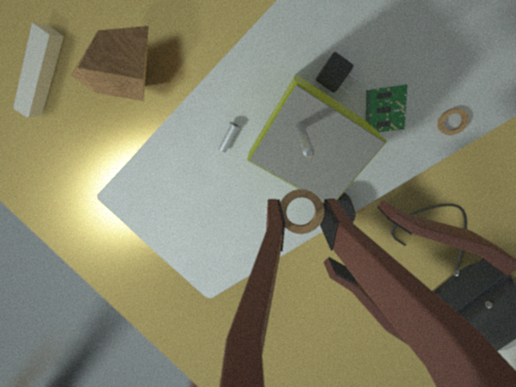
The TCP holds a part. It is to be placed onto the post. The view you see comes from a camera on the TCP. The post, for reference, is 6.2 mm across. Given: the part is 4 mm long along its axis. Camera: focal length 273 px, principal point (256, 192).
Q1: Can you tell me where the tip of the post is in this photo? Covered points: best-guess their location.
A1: (309, 153)
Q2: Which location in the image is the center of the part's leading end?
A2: (300, 210)
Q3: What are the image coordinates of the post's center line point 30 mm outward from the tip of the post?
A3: (317, 177)
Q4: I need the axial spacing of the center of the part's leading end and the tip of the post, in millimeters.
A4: 6.3 mm
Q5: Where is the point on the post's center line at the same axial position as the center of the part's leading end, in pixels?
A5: (310, 157)
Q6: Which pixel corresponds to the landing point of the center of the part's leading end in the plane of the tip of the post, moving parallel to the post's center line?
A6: (299, 205)
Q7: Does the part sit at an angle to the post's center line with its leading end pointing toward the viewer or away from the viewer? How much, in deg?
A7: away, 20°
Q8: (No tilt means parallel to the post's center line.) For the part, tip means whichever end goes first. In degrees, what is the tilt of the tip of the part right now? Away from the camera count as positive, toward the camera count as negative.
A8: +20°
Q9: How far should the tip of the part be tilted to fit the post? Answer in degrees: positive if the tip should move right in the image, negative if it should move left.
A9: +7°
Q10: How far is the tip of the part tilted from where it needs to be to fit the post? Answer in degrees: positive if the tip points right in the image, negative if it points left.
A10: -7°
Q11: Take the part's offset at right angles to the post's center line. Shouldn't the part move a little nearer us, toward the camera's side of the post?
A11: Yes
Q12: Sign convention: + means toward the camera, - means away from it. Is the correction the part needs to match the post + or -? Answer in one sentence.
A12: The correction is +.
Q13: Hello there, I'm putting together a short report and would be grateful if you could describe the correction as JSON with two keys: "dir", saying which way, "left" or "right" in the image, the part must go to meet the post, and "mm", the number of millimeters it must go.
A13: {"dir": "right", "mm": 12.0}
